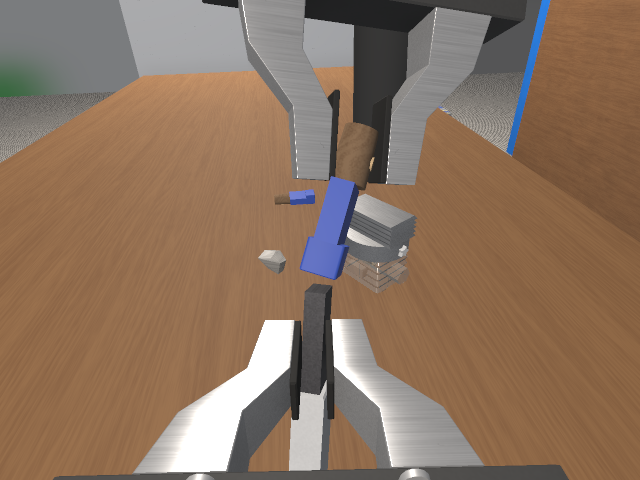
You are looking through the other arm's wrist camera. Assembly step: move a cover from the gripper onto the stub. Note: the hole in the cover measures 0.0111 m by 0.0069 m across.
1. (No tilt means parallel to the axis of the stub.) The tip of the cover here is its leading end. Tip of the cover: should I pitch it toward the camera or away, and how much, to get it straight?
Away, 5°
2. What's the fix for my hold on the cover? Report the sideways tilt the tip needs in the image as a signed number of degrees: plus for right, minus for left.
13°
